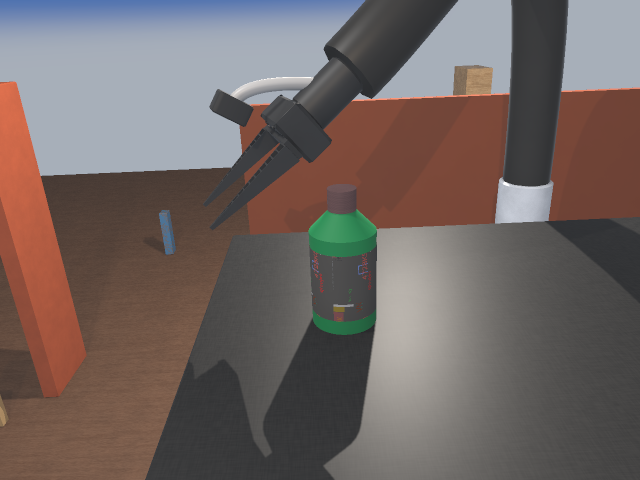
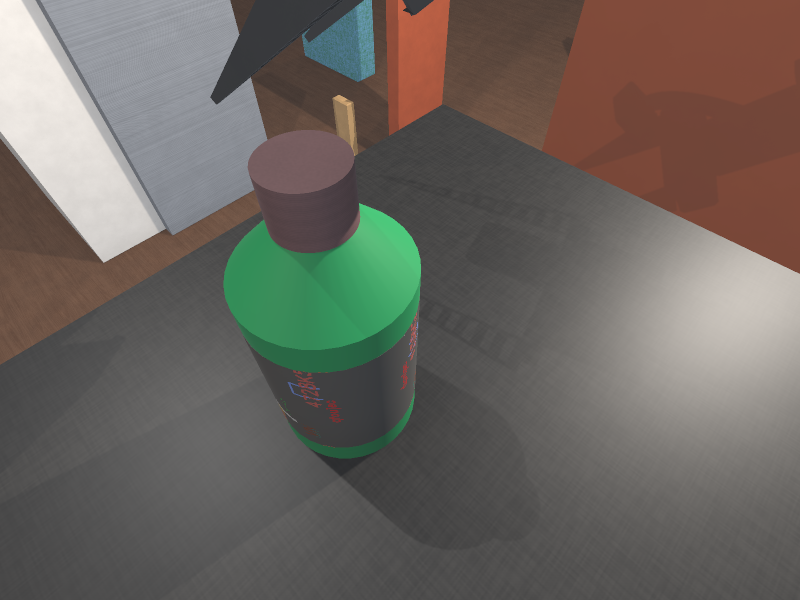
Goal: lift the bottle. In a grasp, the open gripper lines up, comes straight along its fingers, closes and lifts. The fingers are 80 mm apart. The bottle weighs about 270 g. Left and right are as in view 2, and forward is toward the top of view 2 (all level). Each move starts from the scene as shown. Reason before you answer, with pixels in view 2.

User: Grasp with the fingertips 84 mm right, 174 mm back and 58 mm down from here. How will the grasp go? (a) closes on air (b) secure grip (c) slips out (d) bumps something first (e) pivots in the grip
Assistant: Open fingertips: (369, 475) and (453, 324)
Their height above the table: 33 mm
Way in: clear.
Between the pads: nothing. They close 2 mm short of it.
Answer: a

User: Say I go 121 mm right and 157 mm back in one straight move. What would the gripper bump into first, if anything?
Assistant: Path of the gripper's tip: (265, 66) to (523, 276)
Height above the table: 91 mm to 91 mm
After 102 mm, a finger hits the bottle at (338, 202).
Answer: The bottle

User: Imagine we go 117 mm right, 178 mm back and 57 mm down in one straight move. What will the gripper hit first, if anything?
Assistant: Path of the gripper's tip: (265, 66) to (494, 401)
Height above the table: 91 mm to 34 mm
After 78 mm, a finger hits the bottle at (342, 202).
Answer: The bottle

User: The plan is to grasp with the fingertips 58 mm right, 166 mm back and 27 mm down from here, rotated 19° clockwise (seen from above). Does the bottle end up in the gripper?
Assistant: Open fingertips: (265, 403) and (425, 285)
Their height above the table: 64 mm
Way in: clear.
The fingers overlap it by 31 mm from their tips.
Width at the pads: 62 mm
Once gripped, the pads press on it about 15° from head-on.
Weight: about 270 g
Center of mass: (337, 332)
The pads can hold that.
Answer: Yes.

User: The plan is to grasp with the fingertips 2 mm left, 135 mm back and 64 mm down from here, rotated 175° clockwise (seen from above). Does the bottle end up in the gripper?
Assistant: Open fingertips: (189, 393) and (286, 270)
Their height above the table: 27 mm
Way in: clear.
Between the pads: nothing. They close 31 mm short of it.
Answer: No.
